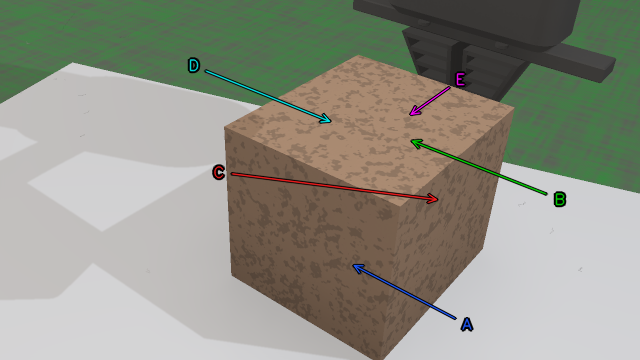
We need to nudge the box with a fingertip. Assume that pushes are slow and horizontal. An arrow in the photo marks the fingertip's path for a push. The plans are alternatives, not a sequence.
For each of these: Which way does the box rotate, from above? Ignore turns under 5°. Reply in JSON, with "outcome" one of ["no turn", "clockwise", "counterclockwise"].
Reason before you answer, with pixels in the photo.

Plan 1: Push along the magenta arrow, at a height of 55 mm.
Center of mass: [367, 194]
Path: [449, 87] to [411, 114]
Looking along the push, its line passes 1 mm right of the center of mass.
That leaves almost no lever to turn it.
Answer: {"outcome": "no turn"}

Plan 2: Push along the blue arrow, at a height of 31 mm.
Center of mass: [367, 194]
Path: [455, 318] to [354, 265]
Looking along the push, its line passes 34 mm left of the center of mass.
Pushing on the left turns it clockwise.
Answer: {"outcome": "clockwise"}
